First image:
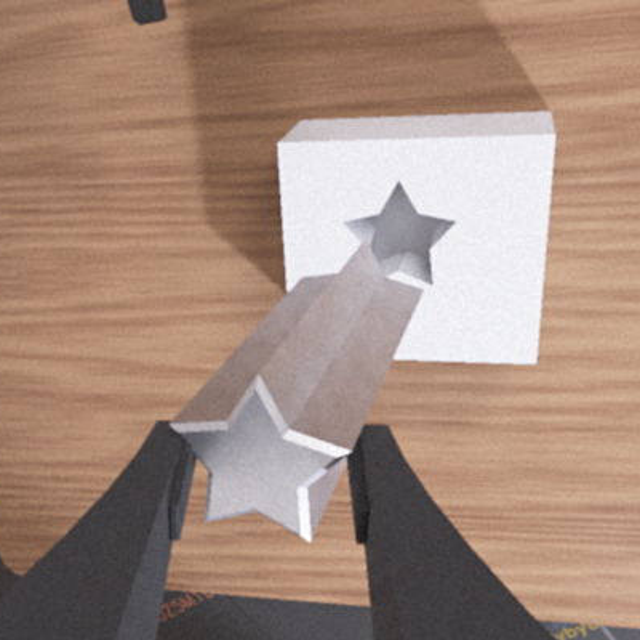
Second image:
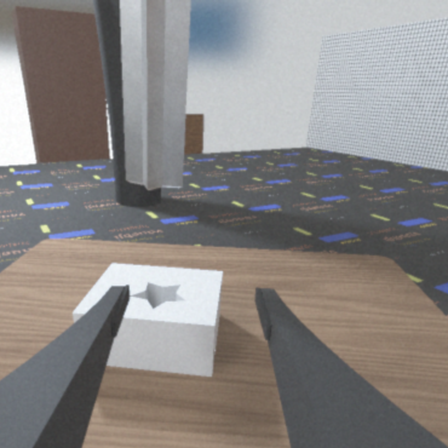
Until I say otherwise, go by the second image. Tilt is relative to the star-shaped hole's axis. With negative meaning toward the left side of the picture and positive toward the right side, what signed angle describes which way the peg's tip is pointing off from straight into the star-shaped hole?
-2°
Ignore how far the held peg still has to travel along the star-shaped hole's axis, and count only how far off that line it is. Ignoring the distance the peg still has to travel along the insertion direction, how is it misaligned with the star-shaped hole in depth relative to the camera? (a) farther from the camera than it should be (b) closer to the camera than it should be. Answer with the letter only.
b
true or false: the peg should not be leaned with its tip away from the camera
true
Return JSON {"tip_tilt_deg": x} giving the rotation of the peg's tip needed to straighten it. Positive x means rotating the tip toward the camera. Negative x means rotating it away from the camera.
{"tip_tilt_deg": 4}
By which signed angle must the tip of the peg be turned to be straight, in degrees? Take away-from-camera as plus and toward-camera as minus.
-4°
